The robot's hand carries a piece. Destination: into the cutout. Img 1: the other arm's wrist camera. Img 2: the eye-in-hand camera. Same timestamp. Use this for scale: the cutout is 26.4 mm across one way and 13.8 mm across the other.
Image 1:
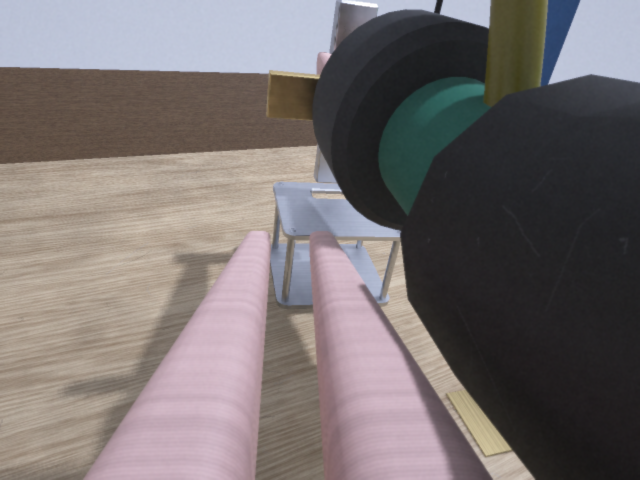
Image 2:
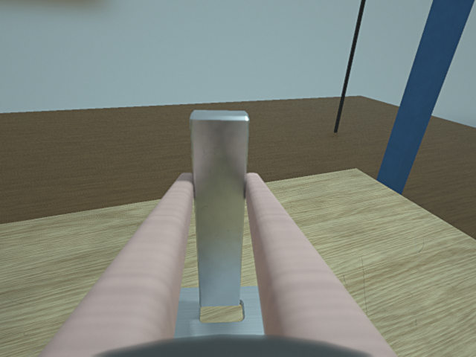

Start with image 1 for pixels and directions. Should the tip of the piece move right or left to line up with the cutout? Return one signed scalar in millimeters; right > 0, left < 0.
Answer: 1.1
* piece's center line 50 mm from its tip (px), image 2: (219, 234)
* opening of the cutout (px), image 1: (329, 193)
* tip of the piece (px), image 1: (330, 180)
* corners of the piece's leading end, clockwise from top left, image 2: (202, 293), (236, 292), (237, 305), (201, 306)
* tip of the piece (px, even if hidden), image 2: (219, 299)
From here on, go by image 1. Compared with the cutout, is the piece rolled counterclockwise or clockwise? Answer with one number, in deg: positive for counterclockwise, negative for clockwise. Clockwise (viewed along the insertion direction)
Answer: 0.0
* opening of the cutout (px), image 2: (221, 310)
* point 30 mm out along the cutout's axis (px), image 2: (221, 276)
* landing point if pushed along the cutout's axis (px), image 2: (219, 310)
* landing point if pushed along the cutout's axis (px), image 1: (328, 193)
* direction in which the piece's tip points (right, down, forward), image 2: [-0.03, 0.88, 0.47]
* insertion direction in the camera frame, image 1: [-0.13, 0.84, 0.52]
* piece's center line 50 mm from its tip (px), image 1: (341, 109)
